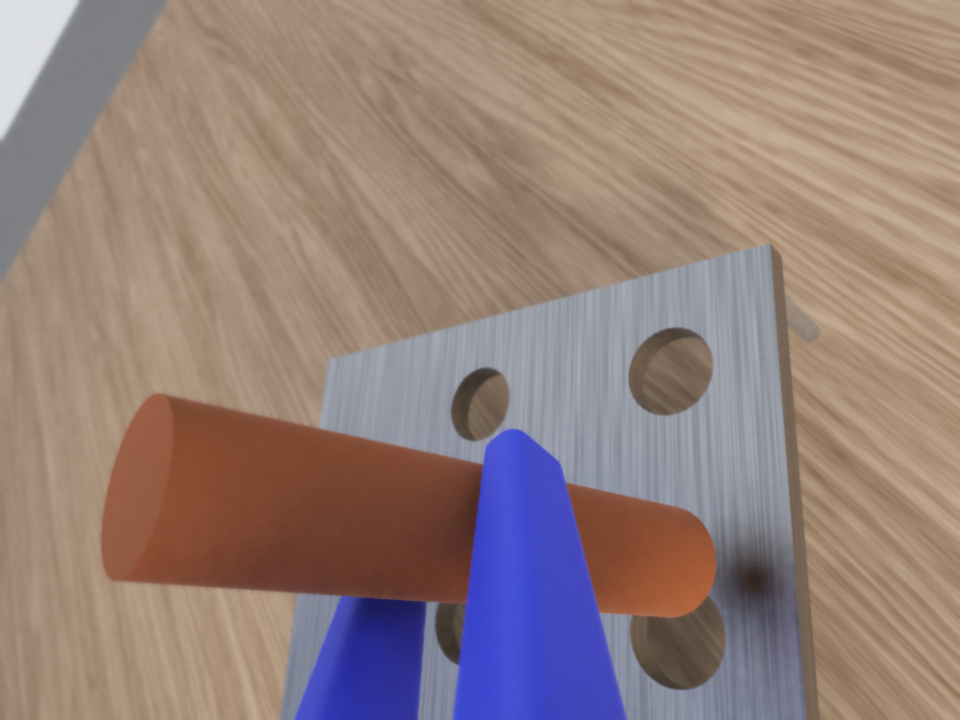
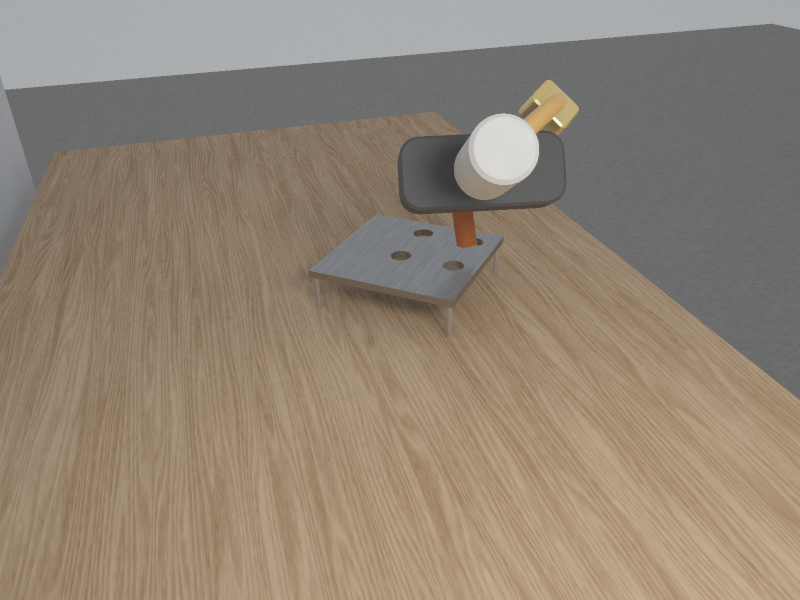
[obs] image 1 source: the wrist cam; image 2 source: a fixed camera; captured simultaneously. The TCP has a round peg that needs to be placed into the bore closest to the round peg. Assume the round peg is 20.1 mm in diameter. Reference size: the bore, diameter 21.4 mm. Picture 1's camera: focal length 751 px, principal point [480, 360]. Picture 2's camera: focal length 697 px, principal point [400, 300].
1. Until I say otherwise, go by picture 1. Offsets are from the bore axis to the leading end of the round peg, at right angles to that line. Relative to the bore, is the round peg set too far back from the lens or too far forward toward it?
Too far forward toward the lens, 7.5 mm.
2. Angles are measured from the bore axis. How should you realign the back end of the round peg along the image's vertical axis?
Tilt it up
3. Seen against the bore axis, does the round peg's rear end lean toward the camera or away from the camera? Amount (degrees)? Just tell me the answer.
away, 9 deg
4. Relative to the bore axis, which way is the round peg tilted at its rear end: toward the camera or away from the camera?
away
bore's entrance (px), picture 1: [675, 633]
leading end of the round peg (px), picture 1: [668, 560]
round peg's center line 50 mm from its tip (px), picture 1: [463, 531]
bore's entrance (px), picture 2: [453, 265]
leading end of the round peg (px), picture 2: [466, 243]
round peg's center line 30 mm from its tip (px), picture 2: [462, 215]
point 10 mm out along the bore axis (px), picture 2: [453, 256]
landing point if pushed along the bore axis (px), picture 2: [466, 261]
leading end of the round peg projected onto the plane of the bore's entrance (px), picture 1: [713, 570]
